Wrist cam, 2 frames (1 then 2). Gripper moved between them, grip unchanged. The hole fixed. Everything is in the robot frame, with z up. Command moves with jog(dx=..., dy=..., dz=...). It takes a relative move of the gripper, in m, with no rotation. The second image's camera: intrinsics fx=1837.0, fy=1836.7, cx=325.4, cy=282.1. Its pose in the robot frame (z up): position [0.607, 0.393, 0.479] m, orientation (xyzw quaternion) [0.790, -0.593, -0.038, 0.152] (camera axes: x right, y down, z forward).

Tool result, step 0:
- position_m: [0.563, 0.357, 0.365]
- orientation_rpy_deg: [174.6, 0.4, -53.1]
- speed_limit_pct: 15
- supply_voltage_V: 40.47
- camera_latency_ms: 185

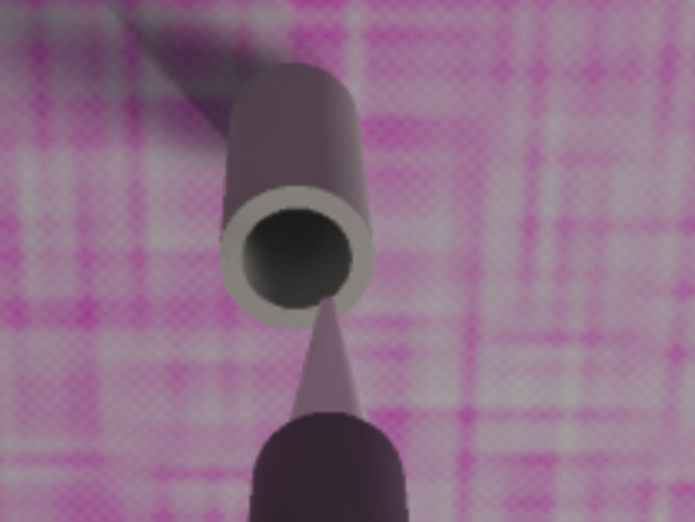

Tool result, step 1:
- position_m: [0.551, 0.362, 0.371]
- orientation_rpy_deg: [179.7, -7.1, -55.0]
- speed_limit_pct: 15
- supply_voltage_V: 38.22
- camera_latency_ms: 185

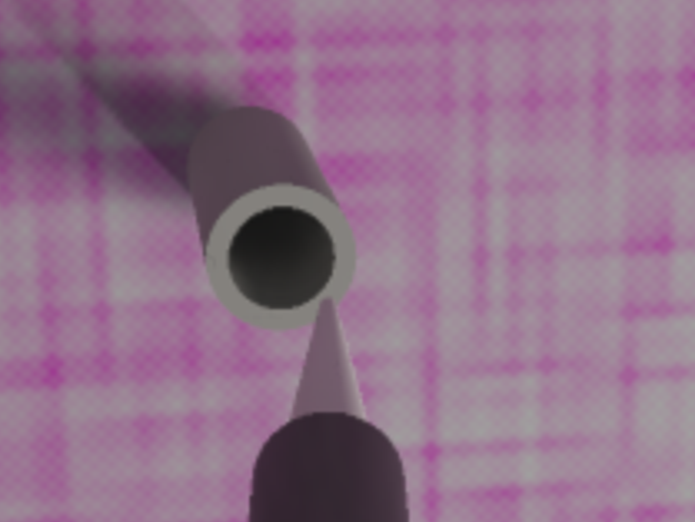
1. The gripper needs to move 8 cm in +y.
jog(dx=0.000, dy=0.080, dz=0.000)
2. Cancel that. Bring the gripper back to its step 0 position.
jog(dx=0.012, dy=-0.005, dz=-0.006)
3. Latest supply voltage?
38.22 V
